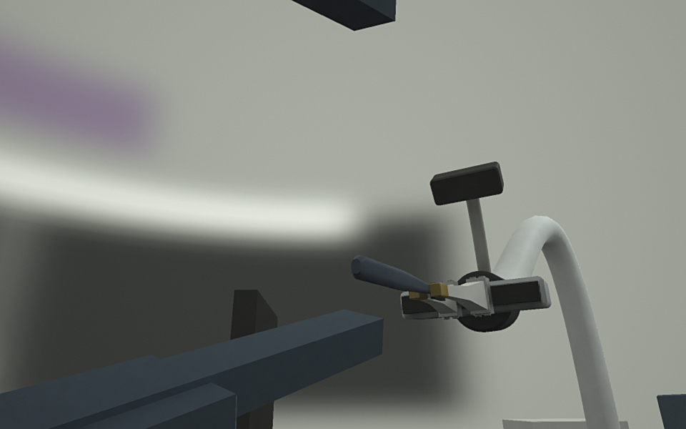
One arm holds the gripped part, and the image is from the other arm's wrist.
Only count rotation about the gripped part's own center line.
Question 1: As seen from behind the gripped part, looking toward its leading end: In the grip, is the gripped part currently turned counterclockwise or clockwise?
Counterclockwise
